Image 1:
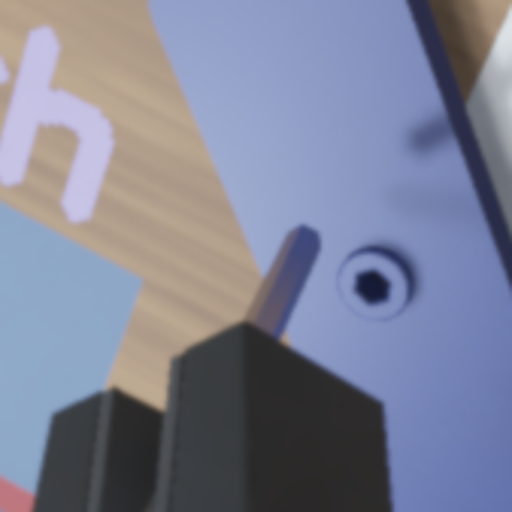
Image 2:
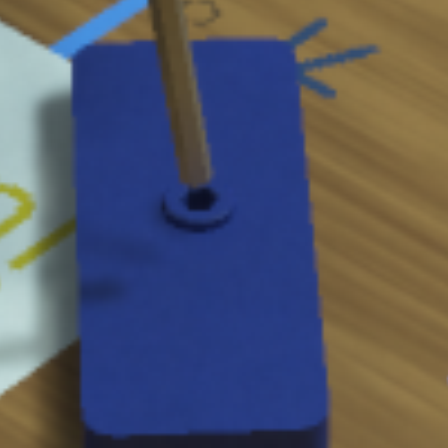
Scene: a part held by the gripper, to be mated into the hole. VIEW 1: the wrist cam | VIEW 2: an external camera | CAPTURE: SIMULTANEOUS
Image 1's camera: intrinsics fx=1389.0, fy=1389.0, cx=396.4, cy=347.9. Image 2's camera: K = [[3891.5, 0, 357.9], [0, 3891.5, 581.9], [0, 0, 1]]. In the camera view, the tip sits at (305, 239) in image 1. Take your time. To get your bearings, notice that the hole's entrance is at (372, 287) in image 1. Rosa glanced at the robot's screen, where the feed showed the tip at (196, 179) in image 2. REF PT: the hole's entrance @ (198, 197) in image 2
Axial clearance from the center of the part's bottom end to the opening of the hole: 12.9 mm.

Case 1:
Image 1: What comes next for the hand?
Swing the part's back end 9 deg left and 2 deg up in the image, pivoting on its tip. Roll it 12 deg clockwise, as seen from its back end. Move the part 3.8 mm right and 11.1 mm down in the image. Then guide it straight in.
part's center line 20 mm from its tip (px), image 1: (265, 321)
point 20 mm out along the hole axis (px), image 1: (317, 358)
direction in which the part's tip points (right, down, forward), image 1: [0.14, -0.49, 0.86]
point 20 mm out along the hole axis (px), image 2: (196, 79)
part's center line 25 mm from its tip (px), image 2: (167, 15)
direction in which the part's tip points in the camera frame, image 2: [0.12, 0.75, 0.65]
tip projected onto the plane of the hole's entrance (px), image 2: (198, 255)
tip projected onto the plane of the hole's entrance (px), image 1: (341, 200)
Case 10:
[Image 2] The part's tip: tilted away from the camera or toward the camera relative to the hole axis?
toward
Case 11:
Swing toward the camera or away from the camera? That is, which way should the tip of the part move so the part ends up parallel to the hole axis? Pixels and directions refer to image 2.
away
